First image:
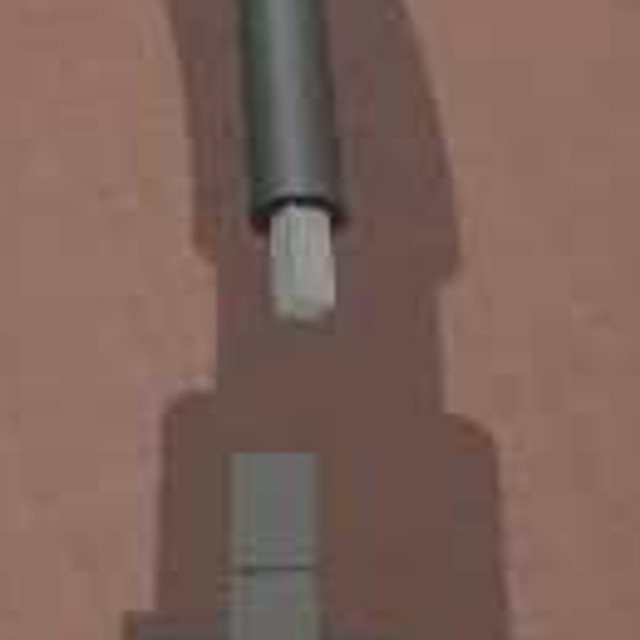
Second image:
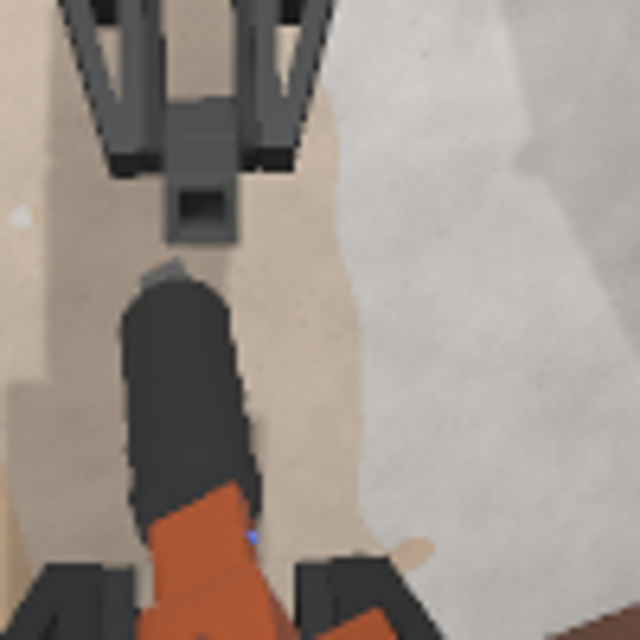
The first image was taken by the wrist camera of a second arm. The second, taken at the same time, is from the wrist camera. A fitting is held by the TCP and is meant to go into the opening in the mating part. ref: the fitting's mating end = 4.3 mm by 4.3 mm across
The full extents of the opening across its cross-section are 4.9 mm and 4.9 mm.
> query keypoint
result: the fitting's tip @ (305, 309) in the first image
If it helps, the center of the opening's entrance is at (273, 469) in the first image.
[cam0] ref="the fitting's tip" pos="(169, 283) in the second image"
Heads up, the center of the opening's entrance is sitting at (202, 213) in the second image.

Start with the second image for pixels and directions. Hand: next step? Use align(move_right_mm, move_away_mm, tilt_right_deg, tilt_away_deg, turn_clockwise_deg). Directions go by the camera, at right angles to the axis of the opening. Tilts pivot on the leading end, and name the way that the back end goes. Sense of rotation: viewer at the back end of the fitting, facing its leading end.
align(3.3, 0.2, -3, 4, 28)
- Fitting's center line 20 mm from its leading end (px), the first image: (292, 139)
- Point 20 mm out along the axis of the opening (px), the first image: (272, 284)
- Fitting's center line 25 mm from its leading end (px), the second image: (183, 398)
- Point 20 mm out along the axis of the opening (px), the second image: (203, 299)
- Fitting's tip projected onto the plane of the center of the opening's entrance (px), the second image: (170, 211)
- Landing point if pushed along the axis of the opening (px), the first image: (308, 467)
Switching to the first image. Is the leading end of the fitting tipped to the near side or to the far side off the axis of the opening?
Far side
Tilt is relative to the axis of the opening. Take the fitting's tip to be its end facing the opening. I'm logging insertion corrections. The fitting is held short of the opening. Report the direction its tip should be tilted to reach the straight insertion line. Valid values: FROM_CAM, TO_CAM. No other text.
TO_CAM
